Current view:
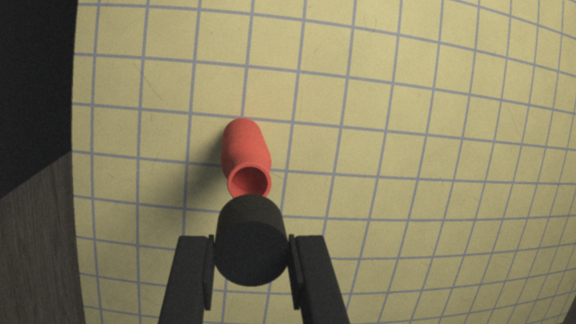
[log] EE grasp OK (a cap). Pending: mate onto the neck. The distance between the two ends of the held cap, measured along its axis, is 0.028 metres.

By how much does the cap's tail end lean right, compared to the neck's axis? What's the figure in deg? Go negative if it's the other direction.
-2
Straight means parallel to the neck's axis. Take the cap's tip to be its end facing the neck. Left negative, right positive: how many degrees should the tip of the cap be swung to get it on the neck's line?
-2°
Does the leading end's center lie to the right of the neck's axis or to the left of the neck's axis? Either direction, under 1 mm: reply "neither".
Left
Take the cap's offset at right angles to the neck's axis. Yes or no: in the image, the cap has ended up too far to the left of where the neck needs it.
Yes
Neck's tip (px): (249, 184)
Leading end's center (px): (250, 224)
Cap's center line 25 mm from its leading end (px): (251, 252)
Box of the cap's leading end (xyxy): [217, 193, 283, 252]
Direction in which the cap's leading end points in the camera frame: [0.00, -0.20, 0.98]
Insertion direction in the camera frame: [-0.04, -0.20, 0.98]
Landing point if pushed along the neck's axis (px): (245, 185)
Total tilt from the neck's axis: 2°
